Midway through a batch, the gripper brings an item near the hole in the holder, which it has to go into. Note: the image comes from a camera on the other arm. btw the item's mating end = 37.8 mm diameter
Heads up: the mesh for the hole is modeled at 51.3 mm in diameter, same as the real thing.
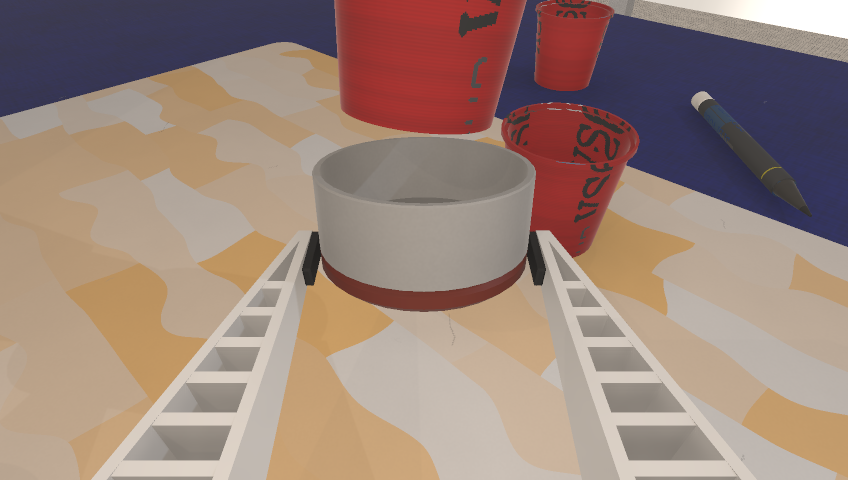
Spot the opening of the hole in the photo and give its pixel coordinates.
[423, 164]
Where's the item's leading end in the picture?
[416, 112]
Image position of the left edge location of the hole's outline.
[321, 164]
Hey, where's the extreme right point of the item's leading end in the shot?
[490, 121]
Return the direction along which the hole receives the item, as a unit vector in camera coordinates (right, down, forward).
[0.00, 0.89, 0.45]
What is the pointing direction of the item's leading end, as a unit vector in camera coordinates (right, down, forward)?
[-0.12, 0.88, 0.46]
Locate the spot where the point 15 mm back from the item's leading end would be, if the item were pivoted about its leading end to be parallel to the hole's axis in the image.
[416, 48]
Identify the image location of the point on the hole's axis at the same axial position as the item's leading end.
[423, 118]
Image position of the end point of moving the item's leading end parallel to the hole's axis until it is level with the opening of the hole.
[417, 157]
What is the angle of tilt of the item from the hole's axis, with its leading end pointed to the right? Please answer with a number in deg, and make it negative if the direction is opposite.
-6.7
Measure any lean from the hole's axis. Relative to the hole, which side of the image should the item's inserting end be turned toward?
Right
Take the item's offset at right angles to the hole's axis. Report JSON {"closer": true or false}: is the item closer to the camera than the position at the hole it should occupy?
{"closer": false}
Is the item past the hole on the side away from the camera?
Yes
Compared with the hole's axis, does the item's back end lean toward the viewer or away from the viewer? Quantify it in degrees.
0.8° toward
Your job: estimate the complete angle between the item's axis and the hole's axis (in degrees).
6.7
